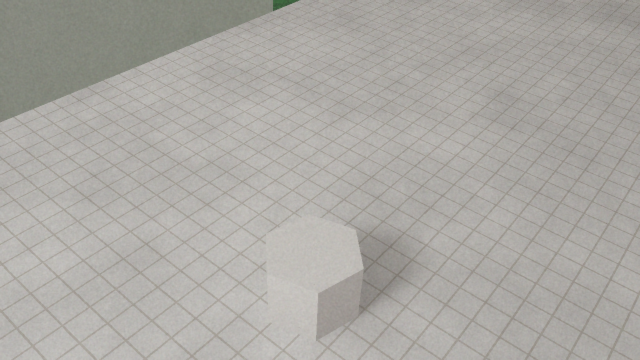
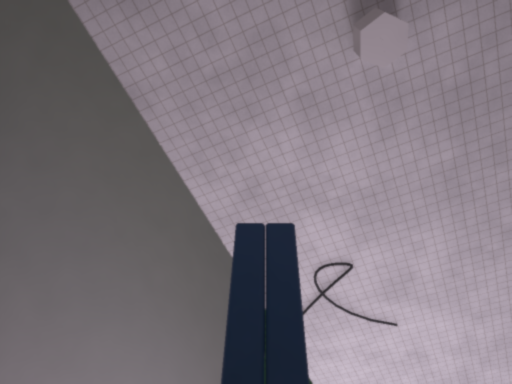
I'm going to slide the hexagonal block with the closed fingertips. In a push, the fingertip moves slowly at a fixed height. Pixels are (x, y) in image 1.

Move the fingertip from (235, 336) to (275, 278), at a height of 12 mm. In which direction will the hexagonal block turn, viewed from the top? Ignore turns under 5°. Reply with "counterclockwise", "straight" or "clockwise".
clockwise
